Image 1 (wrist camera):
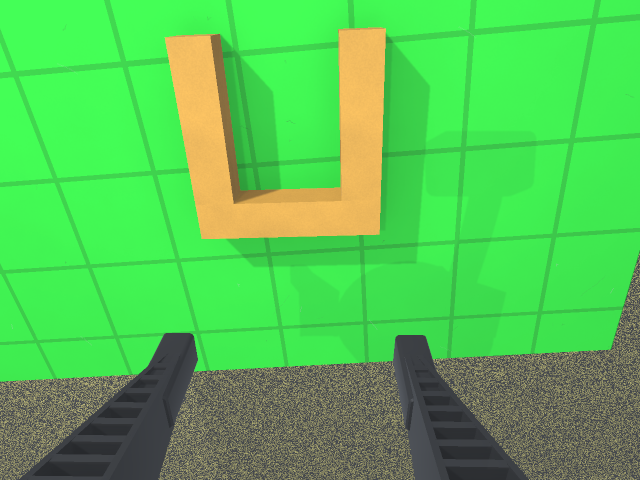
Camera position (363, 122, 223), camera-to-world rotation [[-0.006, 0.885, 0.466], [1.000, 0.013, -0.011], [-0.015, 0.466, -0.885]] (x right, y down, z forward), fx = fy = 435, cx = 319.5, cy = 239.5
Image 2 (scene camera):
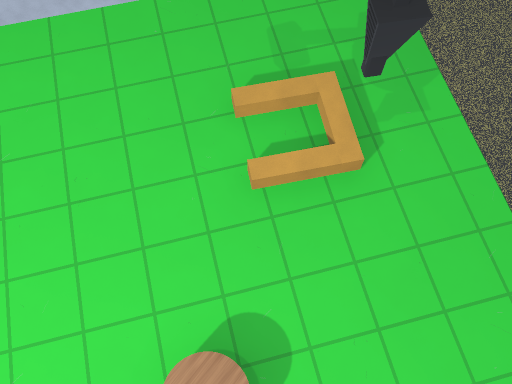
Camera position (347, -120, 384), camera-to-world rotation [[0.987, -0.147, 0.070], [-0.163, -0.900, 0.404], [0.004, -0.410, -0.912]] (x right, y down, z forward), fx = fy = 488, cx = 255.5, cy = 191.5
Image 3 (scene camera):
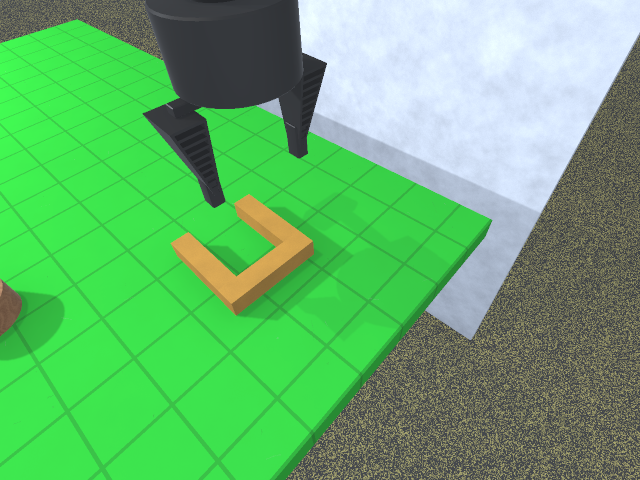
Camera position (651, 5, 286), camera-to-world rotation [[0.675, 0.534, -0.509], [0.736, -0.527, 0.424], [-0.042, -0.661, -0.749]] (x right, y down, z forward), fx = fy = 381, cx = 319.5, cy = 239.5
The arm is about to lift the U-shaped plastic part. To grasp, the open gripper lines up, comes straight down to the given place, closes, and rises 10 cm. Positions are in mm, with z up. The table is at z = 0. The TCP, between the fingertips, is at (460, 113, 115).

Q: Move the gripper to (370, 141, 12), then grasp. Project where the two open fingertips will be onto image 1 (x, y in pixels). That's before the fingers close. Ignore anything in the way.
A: (298, 31) and (444, 30)

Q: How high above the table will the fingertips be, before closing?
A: 12 mm

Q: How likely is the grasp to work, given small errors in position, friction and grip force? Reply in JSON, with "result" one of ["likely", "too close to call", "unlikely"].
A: {"result": "likely"}

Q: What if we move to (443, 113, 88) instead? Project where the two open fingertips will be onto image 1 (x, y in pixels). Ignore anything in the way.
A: (210, 262) and (387, 263)

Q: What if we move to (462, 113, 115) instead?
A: (197, 353) and (393, 355)

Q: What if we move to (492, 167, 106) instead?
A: (357, 400) and (529, 402)

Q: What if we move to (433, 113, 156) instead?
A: (128, 384) and (431, 387)

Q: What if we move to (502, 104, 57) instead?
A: (220, 333) and (352, 334)

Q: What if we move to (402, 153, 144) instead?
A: (316, 230) and (634, 232)

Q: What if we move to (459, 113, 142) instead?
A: (168, 415) and (408, 417)
